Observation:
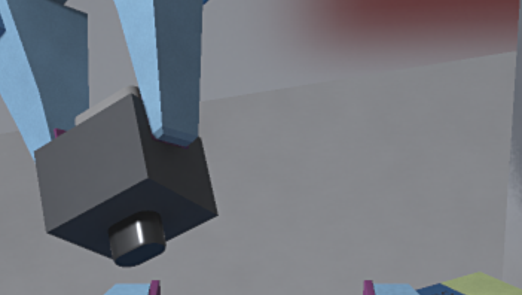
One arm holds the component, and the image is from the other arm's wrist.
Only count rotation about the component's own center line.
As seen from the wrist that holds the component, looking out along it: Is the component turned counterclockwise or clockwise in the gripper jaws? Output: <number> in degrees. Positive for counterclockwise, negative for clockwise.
15
